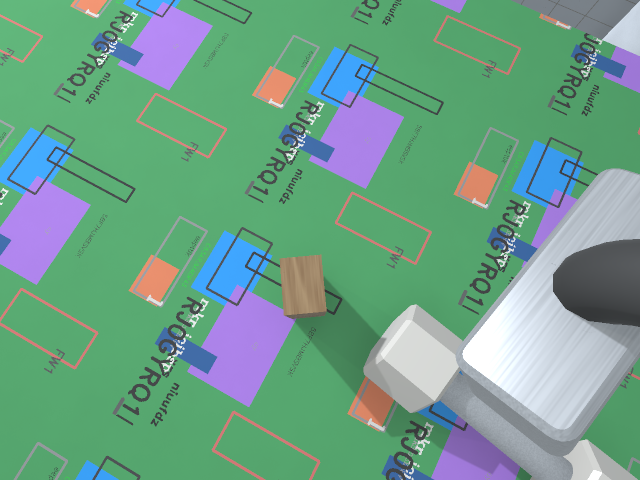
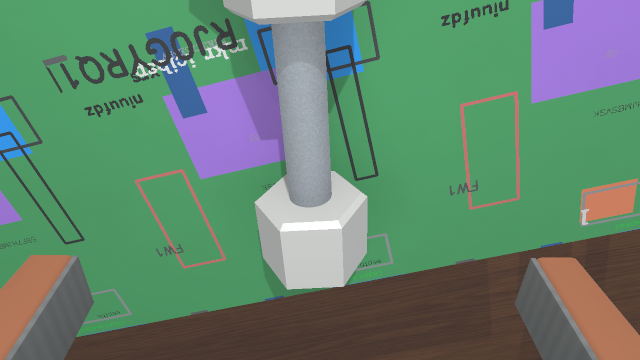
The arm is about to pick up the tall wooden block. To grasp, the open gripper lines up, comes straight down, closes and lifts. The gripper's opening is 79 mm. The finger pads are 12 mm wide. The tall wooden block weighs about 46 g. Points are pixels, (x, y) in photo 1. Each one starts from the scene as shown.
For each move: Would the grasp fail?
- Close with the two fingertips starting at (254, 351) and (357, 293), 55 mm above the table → Yes
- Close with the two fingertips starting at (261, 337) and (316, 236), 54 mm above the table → Yes
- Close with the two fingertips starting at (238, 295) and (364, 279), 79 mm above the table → No
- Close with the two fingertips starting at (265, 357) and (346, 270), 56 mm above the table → Yes
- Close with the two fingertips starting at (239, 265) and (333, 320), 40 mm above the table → No
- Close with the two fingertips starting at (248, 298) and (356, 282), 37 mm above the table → No
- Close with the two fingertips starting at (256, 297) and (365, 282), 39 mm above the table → No
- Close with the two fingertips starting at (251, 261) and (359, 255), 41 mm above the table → Yes
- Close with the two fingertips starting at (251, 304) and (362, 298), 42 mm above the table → No
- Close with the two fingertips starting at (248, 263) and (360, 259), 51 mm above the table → No
